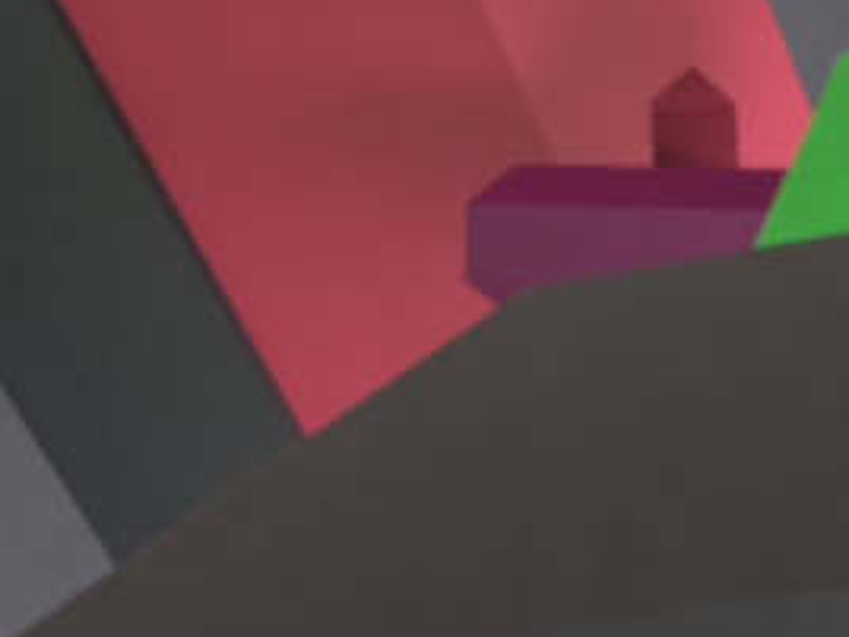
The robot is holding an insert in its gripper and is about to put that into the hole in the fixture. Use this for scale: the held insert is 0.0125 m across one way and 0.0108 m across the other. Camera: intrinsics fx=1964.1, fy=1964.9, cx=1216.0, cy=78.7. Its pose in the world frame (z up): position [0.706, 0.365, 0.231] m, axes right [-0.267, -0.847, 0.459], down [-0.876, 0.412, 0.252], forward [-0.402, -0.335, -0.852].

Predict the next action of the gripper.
Swing the insert's rear end 5° toward the top of the picture, pivoting on its tip. Move the insert 7.5 mm toward the top of the picture and 27.6 mm away from the viewer. Then guide it straight in.
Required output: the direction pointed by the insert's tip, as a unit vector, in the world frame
[0.09, 0.65, -0.75]
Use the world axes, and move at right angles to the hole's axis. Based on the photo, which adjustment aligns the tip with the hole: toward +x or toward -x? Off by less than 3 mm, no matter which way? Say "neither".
-x
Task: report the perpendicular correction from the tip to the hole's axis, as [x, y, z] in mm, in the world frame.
[-6.4, -20.9, -18.5]
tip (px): (513, 239)
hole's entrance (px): (696, 140)
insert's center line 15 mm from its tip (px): (662, 244)
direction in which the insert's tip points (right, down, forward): [-0.92, 0.01, 0.39]
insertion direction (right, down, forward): [-0.91, 0.08, 0.42]
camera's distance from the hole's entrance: 19.5 cm
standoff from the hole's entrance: 3.3 mm
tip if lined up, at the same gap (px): (723, 137)
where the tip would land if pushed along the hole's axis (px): (483, 241)
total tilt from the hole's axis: 5°
